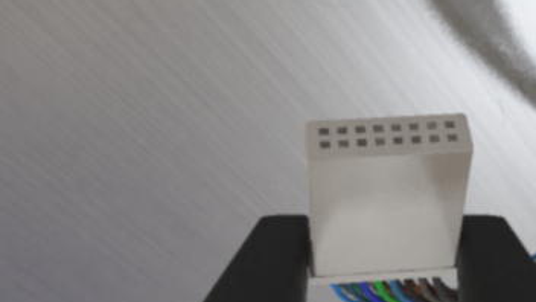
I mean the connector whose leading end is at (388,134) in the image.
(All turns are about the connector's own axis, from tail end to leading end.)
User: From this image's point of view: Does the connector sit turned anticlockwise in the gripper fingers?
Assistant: yes
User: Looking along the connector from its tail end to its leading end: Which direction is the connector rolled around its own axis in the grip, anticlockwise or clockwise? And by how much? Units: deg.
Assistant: 5.7° clockwise
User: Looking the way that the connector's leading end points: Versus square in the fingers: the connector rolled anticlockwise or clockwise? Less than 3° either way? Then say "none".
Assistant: clockwise
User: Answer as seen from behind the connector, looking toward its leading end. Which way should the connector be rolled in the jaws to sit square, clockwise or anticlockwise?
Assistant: anticlockwise
